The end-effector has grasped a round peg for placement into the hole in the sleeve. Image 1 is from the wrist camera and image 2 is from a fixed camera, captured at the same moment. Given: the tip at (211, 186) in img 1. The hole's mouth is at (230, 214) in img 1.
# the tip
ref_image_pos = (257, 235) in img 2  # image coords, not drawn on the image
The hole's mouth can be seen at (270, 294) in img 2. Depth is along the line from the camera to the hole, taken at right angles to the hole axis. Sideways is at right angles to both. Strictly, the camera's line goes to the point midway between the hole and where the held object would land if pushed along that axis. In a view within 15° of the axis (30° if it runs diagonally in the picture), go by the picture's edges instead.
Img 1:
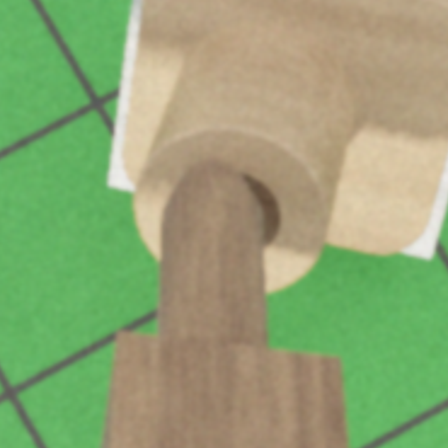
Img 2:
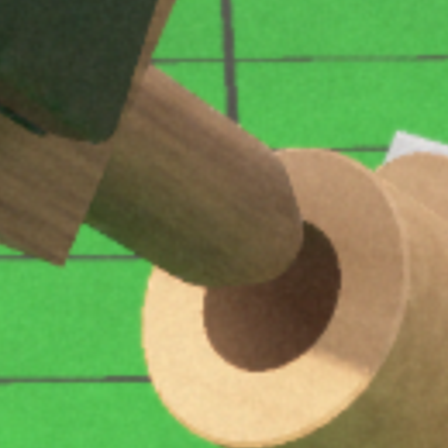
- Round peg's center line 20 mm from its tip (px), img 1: (212, 286)
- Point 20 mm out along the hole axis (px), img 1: (202, 307)
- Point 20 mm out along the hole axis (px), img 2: (123, 206)
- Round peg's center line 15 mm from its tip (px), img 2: (175, 181)
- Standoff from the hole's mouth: 0.8 mm
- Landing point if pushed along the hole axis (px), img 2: (263, 238)
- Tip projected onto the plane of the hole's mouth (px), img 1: (213, 182)
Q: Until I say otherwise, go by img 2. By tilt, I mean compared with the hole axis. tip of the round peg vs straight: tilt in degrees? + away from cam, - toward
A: +10°
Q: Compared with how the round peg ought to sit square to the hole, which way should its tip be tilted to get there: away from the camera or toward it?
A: Toward it
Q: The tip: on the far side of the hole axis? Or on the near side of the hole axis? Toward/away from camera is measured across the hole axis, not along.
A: Far side
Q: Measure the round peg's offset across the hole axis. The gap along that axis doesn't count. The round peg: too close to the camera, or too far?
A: Too far
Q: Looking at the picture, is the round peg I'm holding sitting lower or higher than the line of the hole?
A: higher
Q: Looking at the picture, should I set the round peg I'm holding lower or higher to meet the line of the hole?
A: lower
